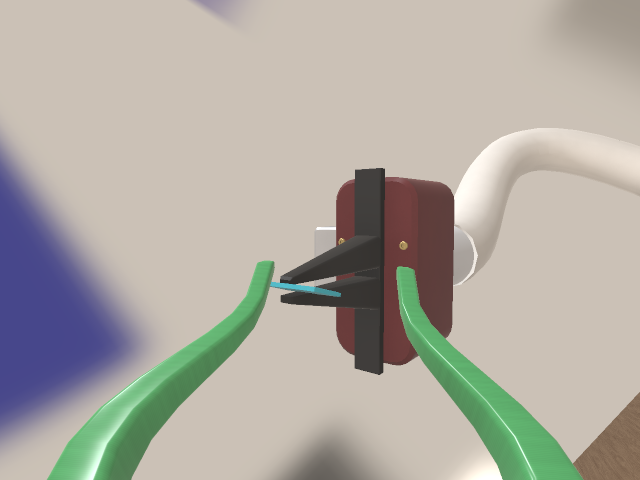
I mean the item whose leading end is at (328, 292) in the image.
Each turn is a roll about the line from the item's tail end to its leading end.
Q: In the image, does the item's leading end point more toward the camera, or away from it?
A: Toward
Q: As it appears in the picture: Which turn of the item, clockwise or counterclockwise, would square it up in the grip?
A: Counterclockwise
